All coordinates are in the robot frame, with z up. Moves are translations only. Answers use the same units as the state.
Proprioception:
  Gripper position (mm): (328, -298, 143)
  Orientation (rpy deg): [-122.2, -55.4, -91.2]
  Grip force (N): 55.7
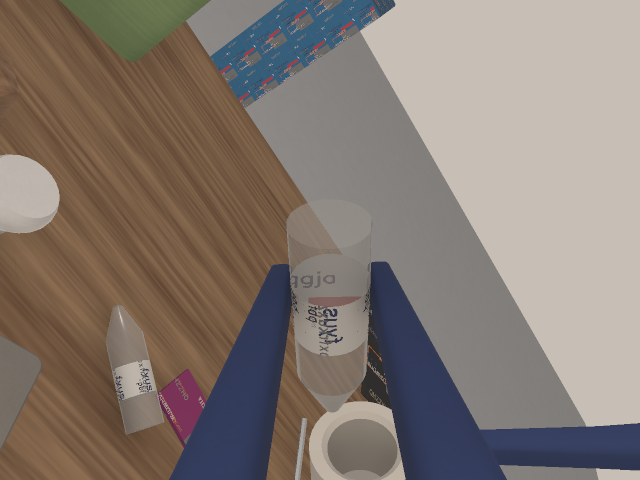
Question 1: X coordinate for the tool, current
328 mm
